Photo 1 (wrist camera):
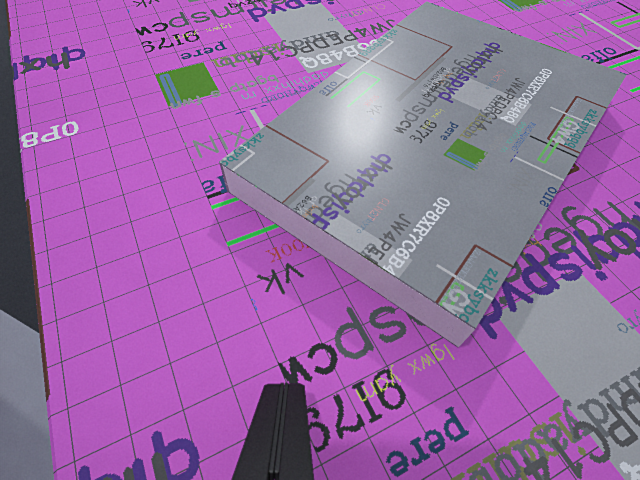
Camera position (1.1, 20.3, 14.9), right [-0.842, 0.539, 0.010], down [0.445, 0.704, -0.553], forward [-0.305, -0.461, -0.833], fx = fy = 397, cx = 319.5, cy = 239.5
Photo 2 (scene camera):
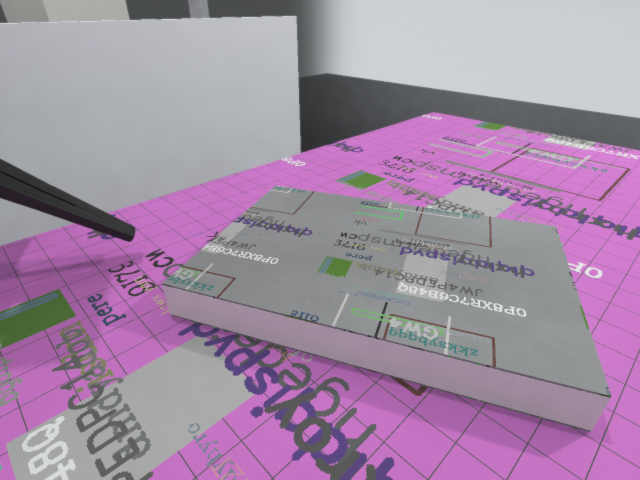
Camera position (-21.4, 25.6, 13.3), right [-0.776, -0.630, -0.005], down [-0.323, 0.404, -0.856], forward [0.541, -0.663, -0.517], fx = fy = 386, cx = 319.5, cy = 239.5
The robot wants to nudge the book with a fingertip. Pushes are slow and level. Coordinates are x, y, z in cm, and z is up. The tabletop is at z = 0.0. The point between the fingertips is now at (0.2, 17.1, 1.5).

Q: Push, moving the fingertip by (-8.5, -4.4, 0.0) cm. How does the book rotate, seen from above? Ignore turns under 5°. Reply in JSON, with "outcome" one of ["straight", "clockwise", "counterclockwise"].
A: {"outcome": "straight"}

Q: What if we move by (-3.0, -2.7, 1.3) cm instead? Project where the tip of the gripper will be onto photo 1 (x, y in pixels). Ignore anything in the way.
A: (319, 264)

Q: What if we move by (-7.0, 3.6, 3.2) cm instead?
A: (569, 330)
